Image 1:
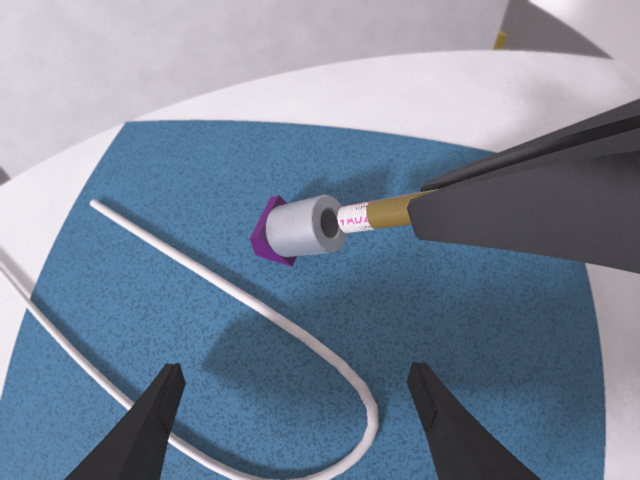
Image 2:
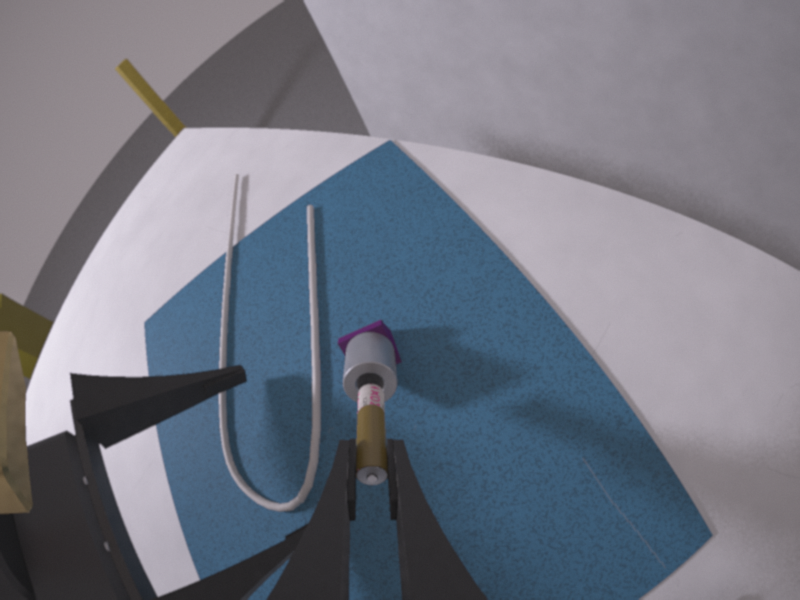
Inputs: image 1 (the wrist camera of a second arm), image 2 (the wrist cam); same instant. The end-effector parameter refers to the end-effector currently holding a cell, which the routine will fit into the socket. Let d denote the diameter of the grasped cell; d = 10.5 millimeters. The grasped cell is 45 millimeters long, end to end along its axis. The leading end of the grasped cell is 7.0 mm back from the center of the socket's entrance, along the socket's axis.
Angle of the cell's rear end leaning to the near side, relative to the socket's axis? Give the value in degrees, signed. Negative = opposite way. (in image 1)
0
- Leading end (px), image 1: (345, 219)
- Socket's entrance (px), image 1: (330, 223)
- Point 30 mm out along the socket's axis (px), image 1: (397, 213)
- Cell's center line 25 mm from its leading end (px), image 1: (402, 210)
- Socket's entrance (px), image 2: (370, 384)
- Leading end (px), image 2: (371, 393)
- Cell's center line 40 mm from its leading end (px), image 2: (371, 466)
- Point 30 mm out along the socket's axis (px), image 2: (370, 432)
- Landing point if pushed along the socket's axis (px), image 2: (371, 384)
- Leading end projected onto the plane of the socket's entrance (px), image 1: (331, 222)
